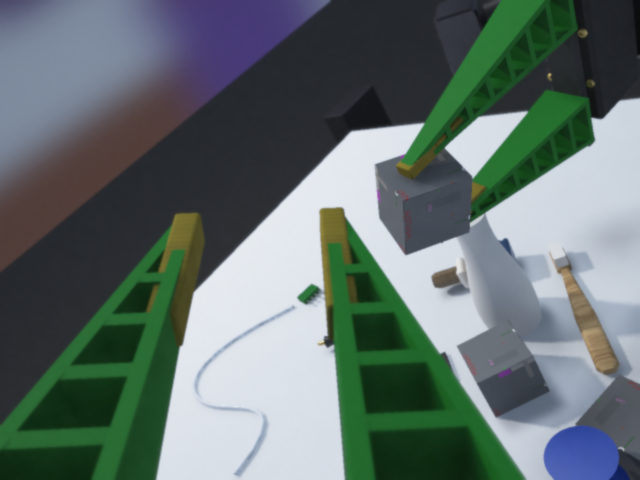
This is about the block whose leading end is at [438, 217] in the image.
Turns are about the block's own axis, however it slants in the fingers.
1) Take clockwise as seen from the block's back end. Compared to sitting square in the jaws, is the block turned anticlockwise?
yes
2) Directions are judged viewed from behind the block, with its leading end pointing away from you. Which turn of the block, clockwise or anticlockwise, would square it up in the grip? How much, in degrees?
clockwise, 17°
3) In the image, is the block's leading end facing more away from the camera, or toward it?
toward
